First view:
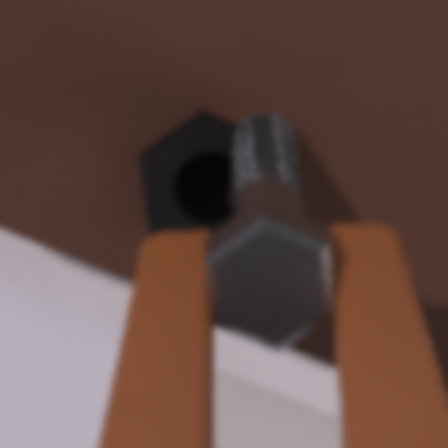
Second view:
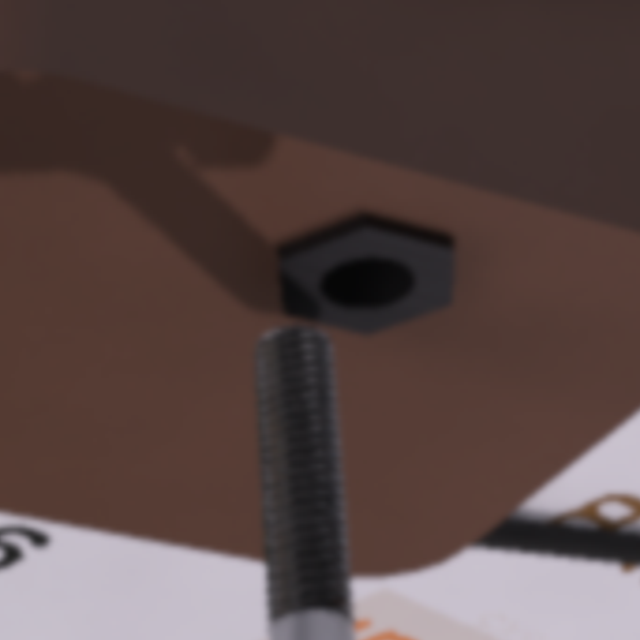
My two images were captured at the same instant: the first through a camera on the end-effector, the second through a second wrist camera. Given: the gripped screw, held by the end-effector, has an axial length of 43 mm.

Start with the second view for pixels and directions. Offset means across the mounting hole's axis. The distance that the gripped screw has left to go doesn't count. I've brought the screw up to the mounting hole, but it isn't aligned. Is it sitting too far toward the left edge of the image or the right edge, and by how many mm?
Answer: The left edge, 5.8 mm
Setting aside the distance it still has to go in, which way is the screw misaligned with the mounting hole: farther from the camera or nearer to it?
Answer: Farther
